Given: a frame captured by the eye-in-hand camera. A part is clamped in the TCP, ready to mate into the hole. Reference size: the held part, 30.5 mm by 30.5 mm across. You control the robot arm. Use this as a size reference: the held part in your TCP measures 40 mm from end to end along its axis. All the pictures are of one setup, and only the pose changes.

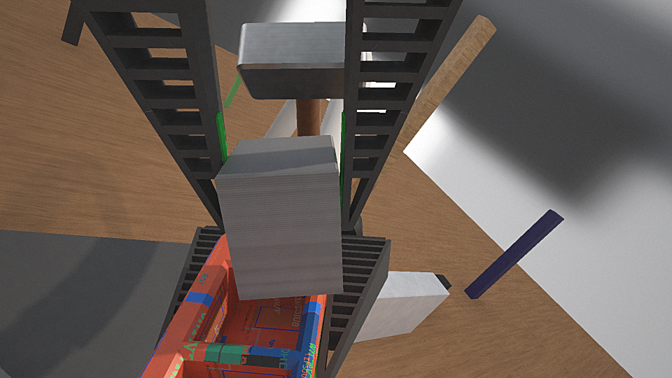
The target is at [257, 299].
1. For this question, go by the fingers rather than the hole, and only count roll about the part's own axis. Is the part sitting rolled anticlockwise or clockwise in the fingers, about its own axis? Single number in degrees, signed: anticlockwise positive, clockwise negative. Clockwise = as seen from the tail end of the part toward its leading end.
0

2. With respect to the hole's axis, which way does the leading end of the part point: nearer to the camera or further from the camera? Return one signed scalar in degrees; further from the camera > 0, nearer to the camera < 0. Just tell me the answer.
-6

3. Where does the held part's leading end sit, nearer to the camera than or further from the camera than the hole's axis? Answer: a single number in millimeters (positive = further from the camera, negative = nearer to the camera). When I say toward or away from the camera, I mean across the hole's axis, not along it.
2.2

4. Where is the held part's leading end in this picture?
[294, 266]

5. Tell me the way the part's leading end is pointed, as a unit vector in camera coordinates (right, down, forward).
[0.04, 0.90, 0.43]

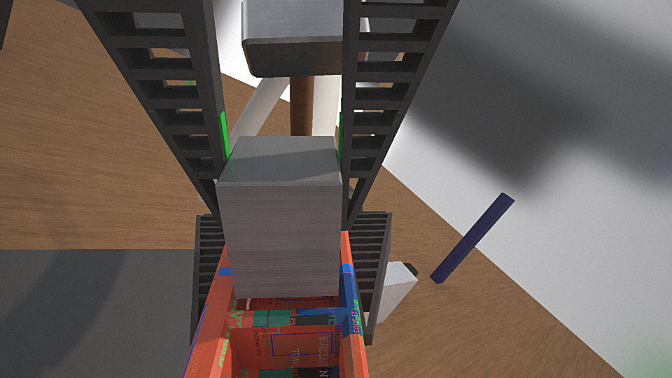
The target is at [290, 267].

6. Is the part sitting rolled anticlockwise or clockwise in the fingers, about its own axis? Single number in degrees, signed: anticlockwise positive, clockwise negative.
0

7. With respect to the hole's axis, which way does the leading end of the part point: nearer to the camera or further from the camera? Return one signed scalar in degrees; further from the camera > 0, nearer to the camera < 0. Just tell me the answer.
0

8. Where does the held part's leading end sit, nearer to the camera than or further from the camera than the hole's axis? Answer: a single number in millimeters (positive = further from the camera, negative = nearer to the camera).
0.0

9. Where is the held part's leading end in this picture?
[290, 263]

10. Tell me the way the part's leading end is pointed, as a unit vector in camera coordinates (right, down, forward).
[-0.03, 0.86, 0.52]

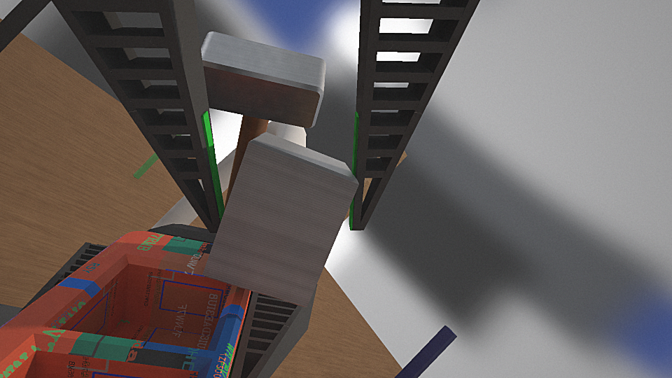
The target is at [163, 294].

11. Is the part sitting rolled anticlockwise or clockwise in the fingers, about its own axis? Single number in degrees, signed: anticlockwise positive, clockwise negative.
1

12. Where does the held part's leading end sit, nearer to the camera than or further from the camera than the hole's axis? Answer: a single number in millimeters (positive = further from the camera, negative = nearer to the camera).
13.9

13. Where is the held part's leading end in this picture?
[261, 268]

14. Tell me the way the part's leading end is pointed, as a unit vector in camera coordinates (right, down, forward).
[-0.37, 0.91, 0.19]

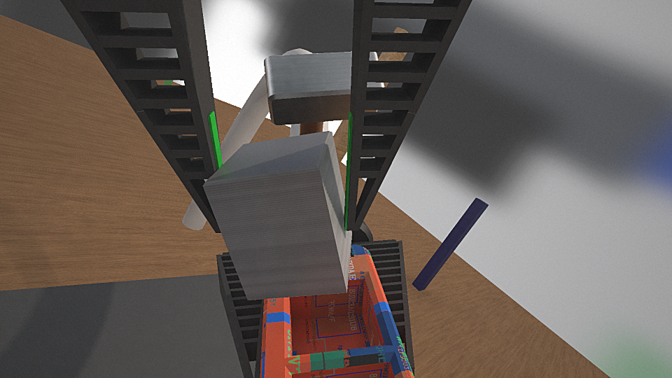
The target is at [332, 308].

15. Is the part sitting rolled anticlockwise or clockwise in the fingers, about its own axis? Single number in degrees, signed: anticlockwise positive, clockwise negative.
-9

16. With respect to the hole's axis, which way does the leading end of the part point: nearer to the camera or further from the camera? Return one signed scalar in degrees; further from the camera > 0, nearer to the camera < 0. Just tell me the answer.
-4

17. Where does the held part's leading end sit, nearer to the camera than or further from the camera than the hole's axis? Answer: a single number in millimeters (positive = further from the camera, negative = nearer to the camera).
-0.5

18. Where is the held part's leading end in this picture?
[305, 265]

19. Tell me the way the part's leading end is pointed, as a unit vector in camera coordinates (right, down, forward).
[0.18, 0.89, 0.43]
